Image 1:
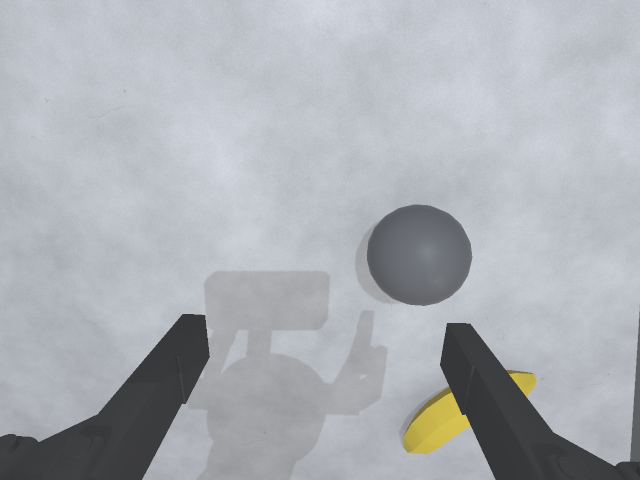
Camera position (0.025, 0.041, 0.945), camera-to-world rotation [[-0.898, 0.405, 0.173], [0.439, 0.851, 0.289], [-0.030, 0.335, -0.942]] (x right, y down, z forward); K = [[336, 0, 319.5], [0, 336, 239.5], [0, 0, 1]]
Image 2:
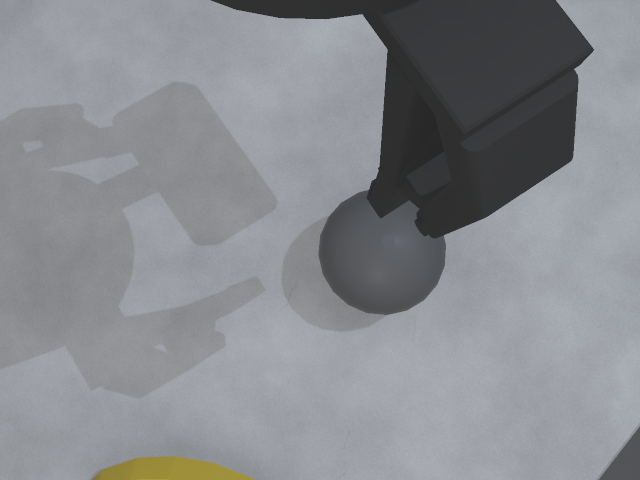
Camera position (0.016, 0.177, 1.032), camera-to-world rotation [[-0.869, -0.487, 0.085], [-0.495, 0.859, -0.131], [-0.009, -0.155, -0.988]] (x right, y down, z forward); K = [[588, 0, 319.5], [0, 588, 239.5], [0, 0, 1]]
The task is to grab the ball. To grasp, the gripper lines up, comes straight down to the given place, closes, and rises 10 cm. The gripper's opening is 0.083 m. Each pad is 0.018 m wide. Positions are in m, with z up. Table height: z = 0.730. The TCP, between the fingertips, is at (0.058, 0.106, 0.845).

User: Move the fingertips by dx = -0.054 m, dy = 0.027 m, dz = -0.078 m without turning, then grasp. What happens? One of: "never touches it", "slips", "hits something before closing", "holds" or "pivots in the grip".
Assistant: holds

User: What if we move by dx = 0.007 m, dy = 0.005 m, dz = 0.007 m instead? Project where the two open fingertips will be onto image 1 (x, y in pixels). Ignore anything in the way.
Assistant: (192, 365) and (434, 374)

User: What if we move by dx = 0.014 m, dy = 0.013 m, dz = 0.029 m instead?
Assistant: (157, 447) and (442, 459)

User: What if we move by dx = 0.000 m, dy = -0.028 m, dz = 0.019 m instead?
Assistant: (131, 299) and (430, 309)

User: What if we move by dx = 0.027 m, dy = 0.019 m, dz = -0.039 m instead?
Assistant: (210, 337) and (378, 343)

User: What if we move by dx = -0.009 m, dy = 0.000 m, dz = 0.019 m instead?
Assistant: (211, 363) and (492, 373)

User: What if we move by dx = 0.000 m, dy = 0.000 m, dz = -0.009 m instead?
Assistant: (215, 321) and (435, 329)
